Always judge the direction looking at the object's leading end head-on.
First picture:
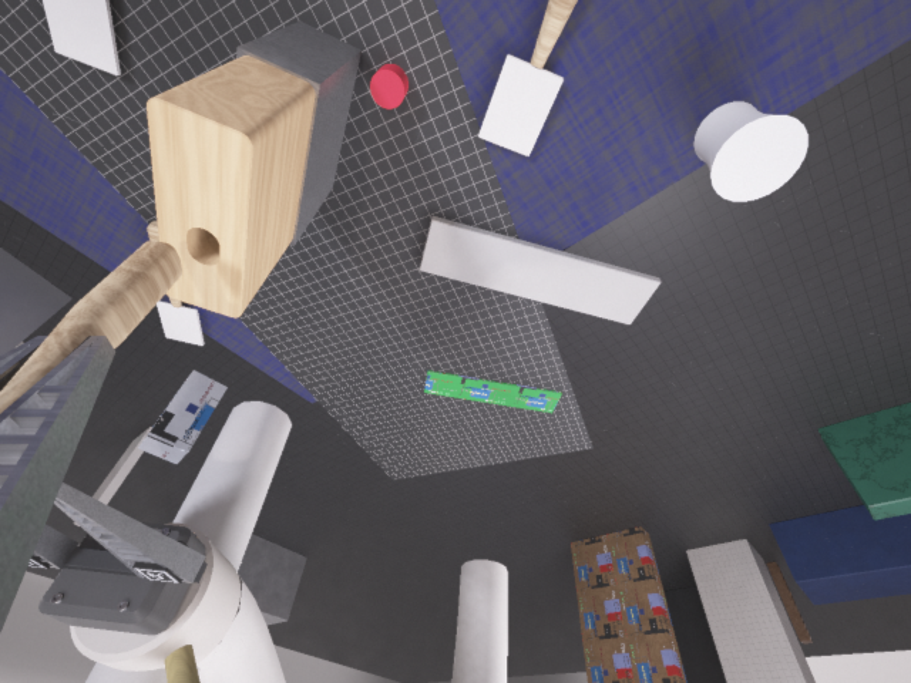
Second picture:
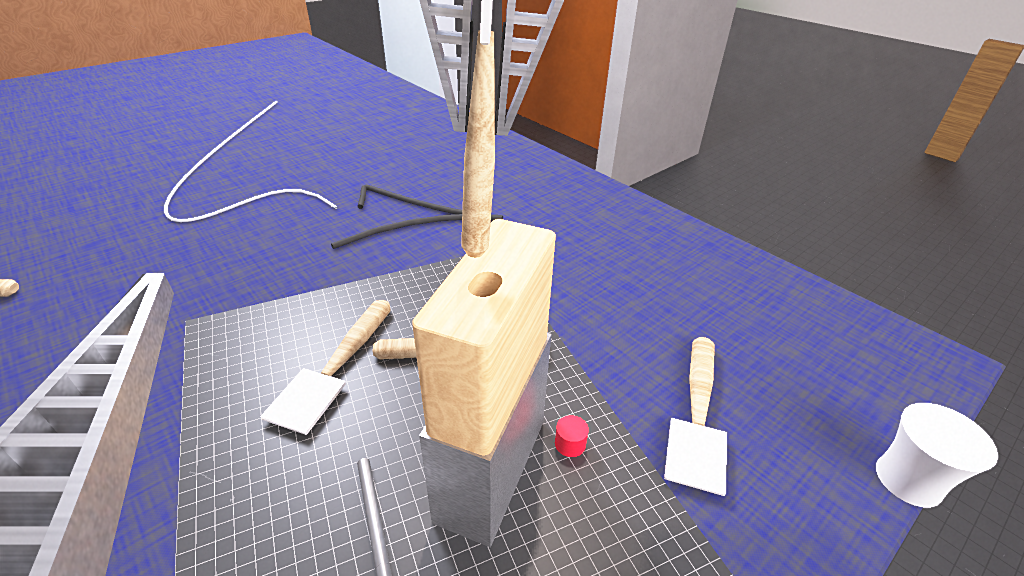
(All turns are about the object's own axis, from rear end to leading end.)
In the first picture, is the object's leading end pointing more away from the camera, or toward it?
Away
